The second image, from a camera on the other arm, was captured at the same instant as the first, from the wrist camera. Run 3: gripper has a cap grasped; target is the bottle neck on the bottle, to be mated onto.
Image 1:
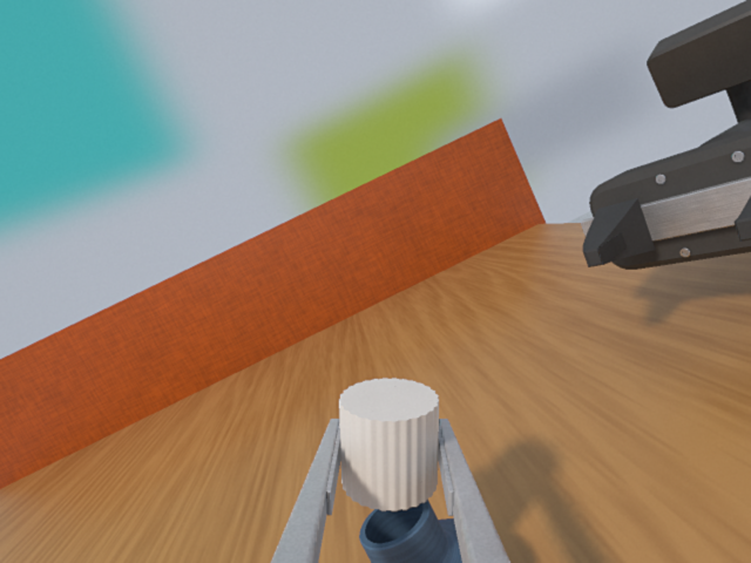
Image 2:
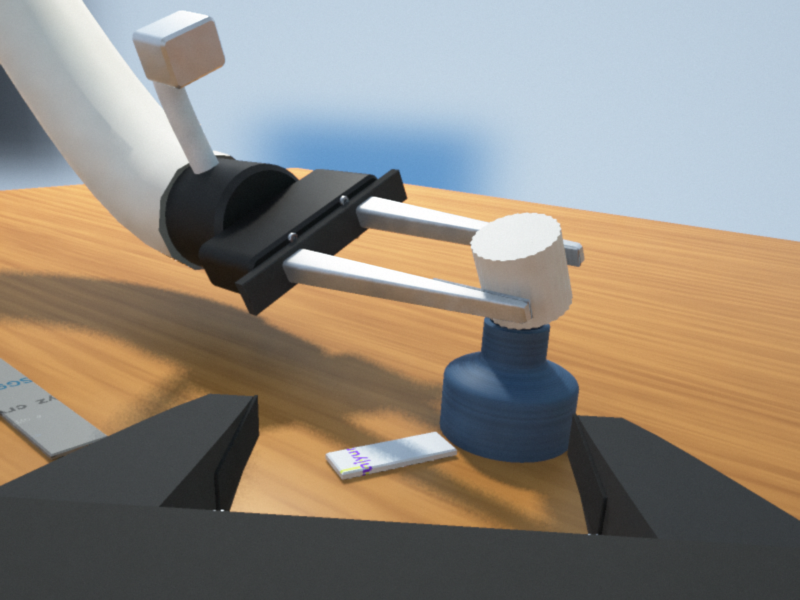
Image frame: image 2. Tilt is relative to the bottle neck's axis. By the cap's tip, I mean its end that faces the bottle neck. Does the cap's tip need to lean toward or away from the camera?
It needs to lean toward the camera.
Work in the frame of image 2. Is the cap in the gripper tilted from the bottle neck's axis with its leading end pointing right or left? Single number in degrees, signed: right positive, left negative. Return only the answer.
15
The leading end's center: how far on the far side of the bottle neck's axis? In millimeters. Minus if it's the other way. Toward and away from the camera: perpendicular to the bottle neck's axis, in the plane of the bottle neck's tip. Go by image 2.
-5.7
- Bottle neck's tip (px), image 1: x=393, y=518
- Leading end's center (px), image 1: x=389, y=479
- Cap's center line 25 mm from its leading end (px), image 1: x=389, y=410
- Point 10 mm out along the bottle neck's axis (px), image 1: x=380, y=492
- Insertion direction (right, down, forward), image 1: [0.43, 0.89, 0.13]
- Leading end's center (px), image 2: x=529, y=302
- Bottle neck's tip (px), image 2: x=517, y=321
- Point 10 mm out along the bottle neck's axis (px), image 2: x=519, y=296
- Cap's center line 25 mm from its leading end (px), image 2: x=517, y=246
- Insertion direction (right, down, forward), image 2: [-0.06, 0.96, 0.29]
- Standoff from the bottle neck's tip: 9.6 mm
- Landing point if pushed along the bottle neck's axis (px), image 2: x=526, y=327
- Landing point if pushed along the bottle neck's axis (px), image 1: x=401, y=503
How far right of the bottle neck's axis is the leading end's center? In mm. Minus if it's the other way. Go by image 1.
4.5
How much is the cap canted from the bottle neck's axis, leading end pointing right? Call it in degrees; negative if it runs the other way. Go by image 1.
-23
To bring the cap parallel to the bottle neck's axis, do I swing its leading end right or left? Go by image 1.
Right
